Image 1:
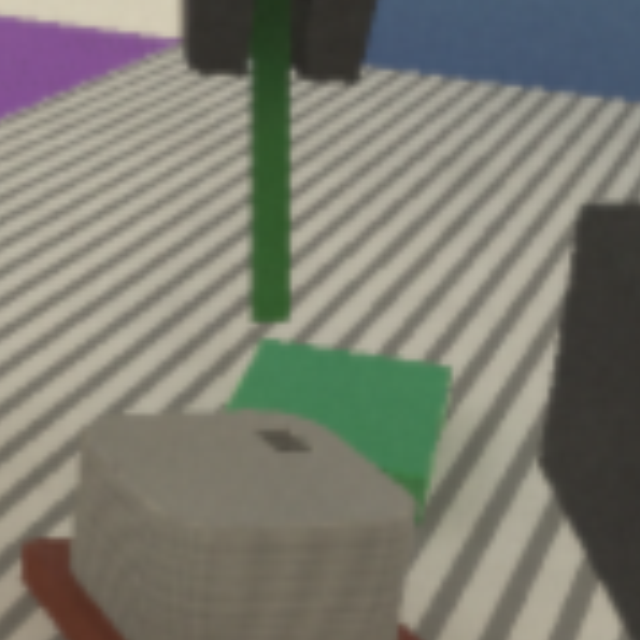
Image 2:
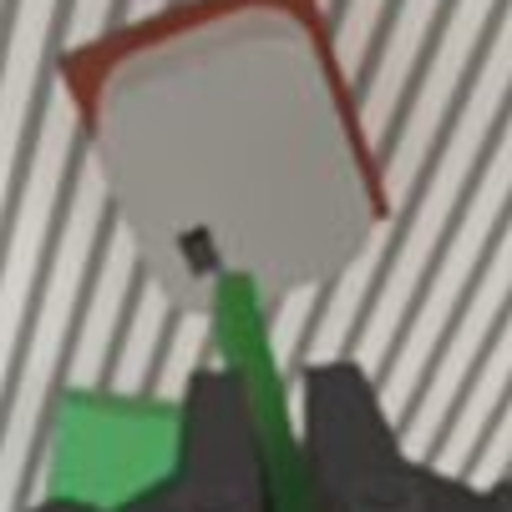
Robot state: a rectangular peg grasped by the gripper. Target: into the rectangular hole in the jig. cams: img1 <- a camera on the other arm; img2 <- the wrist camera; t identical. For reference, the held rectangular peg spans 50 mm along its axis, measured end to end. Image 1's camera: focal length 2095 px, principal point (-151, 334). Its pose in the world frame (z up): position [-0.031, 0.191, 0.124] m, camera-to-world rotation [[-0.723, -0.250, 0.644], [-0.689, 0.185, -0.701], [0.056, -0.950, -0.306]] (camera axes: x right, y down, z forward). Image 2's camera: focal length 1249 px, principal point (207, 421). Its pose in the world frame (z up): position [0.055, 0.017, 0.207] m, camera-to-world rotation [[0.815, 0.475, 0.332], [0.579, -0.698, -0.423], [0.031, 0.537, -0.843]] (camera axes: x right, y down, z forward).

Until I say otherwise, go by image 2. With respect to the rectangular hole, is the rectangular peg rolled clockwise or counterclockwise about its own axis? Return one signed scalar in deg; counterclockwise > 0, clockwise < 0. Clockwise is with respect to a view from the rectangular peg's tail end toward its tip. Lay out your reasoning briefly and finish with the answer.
Across its tip, its midline runs from (213, 292) to (247, 292)
Matched to the rectangular hole, that would run from (214, 299) to (246, 286)
So it's rolled about 27° clockwise
Answer: -27
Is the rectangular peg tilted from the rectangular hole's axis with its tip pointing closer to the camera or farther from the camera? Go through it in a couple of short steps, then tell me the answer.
If it were straight, the rectangular peg would be seen about 27° from end-on
It's seen about 37° from end-on
Its tail end leans 37 - 27 = 10° farther from the camera, so its tip points closer to the camera
Answer: closer
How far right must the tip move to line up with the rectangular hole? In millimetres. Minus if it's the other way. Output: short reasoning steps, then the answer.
Tip at (230, 292), rectangular hole at (200, 252)
Gap along the axis ≈ 17.2 mm
Pushed straight in, it lands at (225, 244)
Its miss has a component of 25.9 px right
Scale that way ≈ 6.33 px/mm
Offset = 25.9 / 6.33 = 4.1 mm
Answer: -4.1
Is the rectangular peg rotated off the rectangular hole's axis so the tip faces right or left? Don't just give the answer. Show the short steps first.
Tip at (230, 292)
30 mm back along its center line: (264, 429)
If it were straight, that would be at (241, 398)
The difference has a component of 21.0 px right
At about 7.87 px/mm, that's 21.0 / 7.87 = 2.7 mm
Its tail end leans asin(2.7 / 30) = 5° that way, so its tip points left
Answer: left
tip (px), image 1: (269, 319)
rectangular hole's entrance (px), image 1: (283, 439)
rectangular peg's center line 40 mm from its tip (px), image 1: (270, 16)
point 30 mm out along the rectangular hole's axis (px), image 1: (310, 227)
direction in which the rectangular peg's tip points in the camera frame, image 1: [0.02, 0.99, 0.13]
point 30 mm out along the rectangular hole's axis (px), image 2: (205, 343)
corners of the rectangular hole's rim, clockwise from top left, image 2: (174, 236), (205, 224), (225, 267), (194, 279)
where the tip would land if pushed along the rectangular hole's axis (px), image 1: (254, 440)
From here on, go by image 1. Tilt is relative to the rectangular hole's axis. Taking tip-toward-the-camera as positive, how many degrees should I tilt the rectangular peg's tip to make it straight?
-9 degrees
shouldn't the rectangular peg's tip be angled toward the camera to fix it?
no
